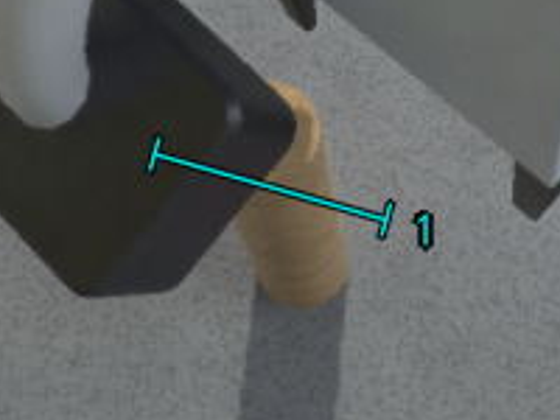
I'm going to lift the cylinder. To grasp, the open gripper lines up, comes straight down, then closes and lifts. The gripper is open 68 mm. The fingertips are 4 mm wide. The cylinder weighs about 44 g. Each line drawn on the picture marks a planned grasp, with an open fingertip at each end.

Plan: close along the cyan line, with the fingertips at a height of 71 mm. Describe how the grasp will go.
It's held firmly, and lifts cleanly.
